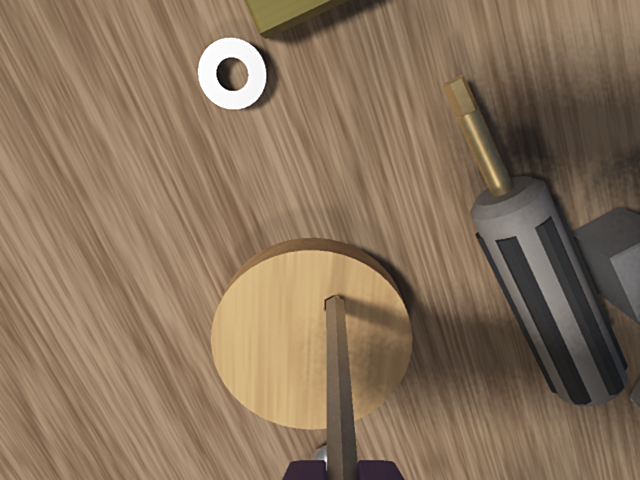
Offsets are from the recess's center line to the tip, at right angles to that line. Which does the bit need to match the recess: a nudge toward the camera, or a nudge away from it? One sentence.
It needs a nudge away from the camera.
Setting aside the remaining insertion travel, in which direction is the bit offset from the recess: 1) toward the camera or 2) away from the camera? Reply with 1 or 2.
1
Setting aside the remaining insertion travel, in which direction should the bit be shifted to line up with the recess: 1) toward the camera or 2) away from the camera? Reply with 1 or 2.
2
